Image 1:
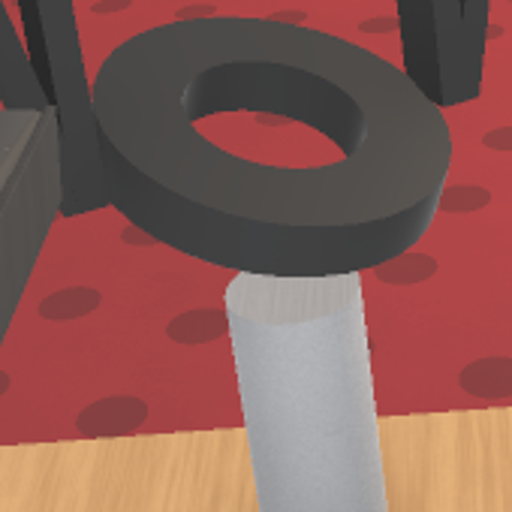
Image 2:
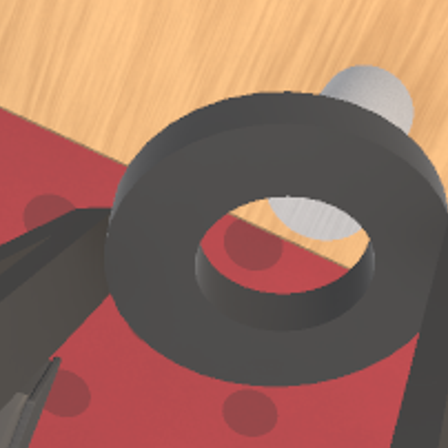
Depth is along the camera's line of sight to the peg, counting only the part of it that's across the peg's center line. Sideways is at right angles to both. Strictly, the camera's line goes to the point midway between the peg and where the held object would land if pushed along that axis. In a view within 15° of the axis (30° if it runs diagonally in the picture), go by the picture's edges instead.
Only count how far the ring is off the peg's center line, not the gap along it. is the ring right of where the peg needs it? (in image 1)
no
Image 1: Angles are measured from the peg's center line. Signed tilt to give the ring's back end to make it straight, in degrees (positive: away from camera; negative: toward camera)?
+11°
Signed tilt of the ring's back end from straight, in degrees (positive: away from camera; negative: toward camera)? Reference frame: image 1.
-11°
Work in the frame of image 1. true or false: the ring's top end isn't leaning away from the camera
true
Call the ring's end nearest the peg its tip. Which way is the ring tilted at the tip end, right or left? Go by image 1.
Left
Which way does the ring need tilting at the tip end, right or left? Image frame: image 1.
Right
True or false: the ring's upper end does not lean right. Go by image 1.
false
